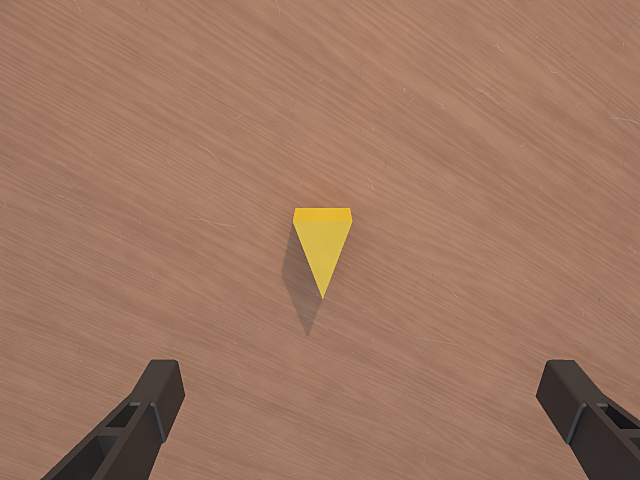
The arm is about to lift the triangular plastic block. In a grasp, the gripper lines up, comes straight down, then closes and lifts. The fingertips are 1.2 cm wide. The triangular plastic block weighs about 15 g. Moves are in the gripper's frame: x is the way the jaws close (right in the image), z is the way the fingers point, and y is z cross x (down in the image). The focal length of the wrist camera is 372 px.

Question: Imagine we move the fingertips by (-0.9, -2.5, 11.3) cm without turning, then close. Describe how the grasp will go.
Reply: The fingers miss it, and close on air.
